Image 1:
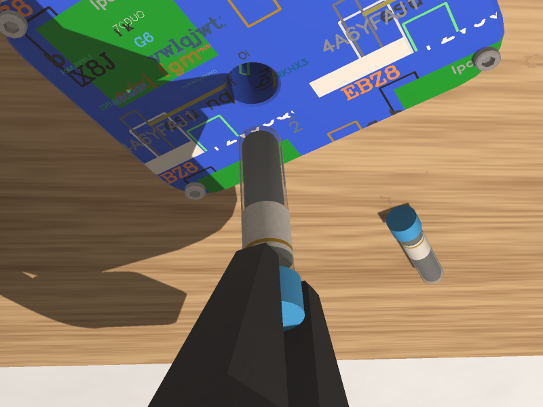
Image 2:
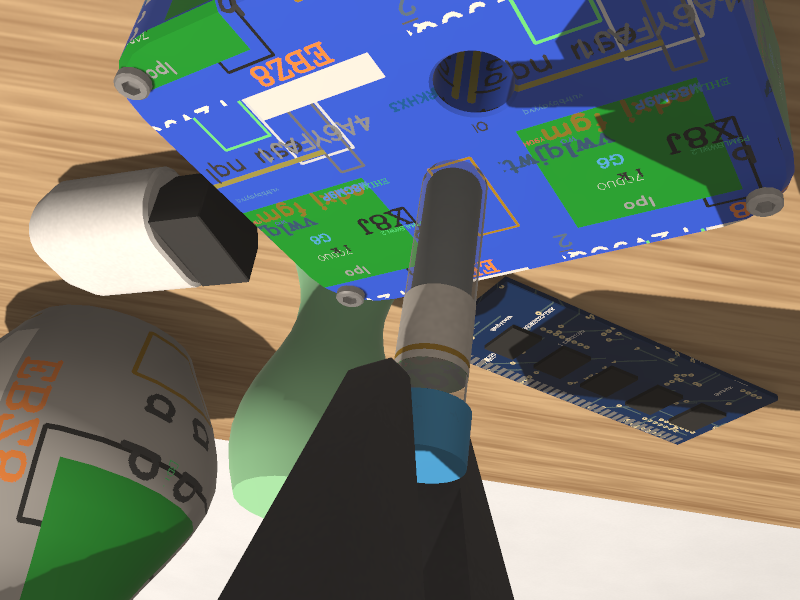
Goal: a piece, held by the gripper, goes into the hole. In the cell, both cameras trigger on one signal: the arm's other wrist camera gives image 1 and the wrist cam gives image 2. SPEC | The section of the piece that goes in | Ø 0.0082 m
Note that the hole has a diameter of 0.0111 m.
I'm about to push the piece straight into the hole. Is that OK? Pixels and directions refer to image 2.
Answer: Yes. It's lined up and straight, so guide it straight in.
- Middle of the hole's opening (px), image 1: (252, 85)
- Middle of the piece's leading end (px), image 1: (259, 139)
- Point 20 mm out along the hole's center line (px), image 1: (256, 154)
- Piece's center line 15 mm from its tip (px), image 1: (264, 199)
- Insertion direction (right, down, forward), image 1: [-0.06, -0.77, 0.63]
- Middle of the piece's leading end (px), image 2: (455, 179)
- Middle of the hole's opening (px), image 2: (473, 85)
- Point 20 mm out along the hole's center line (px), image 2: (459, 200)
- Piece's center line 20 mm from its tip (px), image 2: (438, 313)
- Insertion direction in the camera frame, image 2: [0.13, -0.83, 0.54]
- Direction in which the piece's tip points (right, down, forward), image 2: [0.13, -0.83, 0.54]
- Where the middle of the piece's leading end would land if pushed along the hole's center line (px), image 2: (467, 86)
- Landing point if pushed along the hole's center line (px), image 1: (255, 83)
